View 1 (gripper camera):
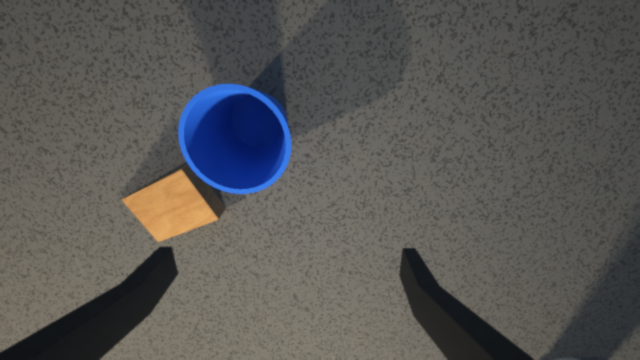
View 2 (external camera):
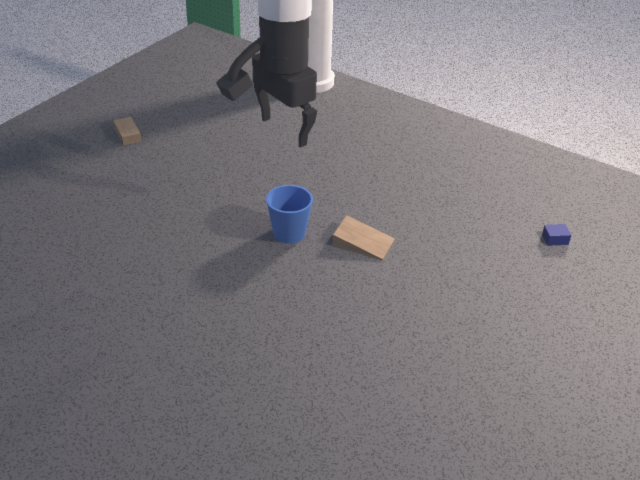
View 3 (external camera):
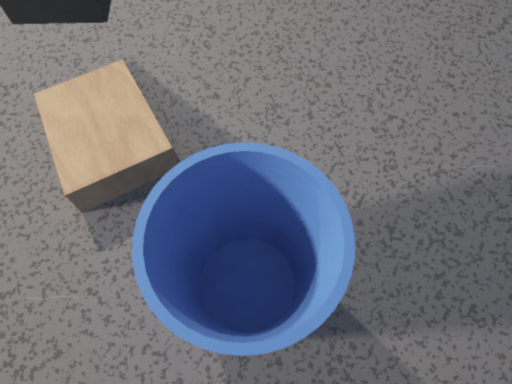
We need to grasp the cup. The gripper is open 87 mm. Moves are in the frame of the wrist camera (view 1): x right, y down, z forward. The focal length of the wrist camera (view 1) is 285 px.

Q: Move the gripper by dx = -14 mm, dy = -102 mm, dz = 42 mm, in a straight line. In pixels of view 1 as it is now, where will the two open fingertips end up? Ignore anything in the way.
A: [189, 48] and [351, 47]

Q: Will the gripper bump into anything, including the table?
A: No.
